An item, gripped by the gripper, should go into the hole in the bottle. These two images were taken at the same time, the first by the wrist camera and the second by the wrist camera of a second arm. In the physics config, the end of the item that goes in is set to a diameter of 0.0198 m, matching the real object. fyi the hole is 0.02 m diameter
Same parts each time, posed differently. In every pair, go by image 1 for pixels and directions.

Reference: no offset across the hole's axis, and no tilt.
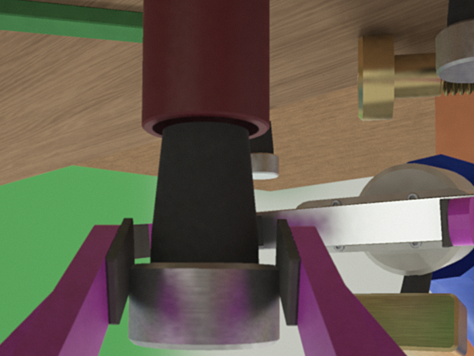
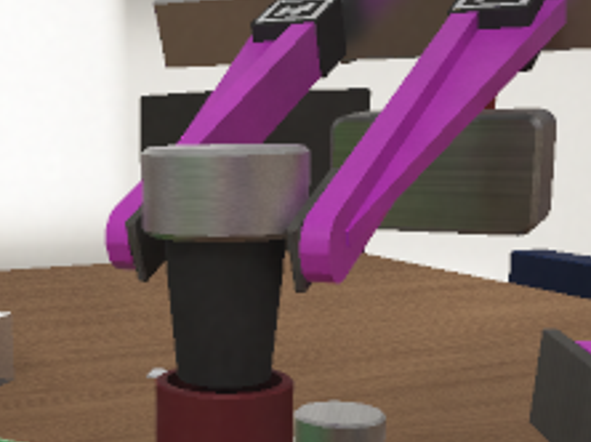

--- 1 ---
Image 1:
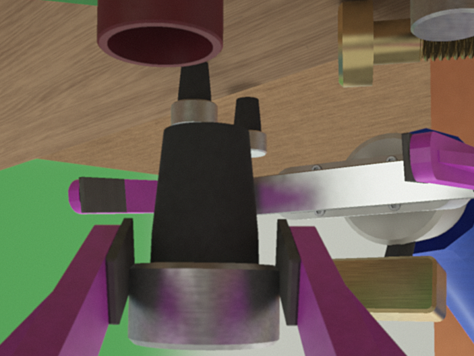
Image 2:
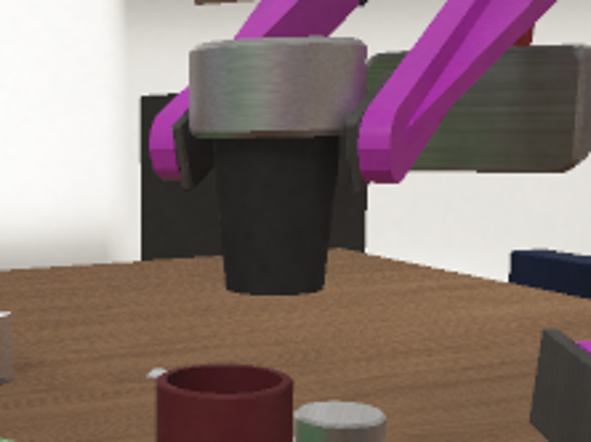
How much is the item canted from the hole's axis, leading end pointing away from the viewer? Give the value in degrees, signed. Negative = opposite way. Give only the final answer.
0.0
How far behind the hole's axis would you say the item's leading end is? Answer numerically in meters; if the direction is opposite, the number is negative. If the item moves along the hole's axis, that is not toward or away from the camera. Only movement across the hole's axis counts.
-0.0010
